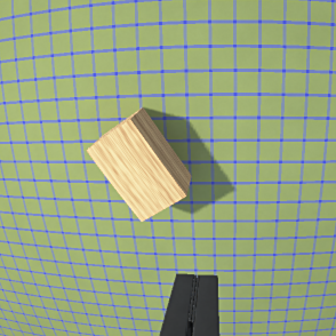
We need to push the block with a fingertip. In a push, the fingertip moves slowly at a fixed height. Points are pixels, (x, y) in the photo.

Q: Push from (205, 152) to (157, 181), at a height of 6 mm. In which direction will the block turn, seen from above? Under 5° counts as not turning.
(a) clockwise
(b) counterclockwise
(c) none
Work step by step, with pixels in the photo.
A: In the photo, it goes mostly left.
The center of mass is at (141, 163). Projected to the push's height, it's at (145, 157).
The push's line passes below the center of mass.
Pushing left, below the center of mass, turns it clockwise.
Answer: a
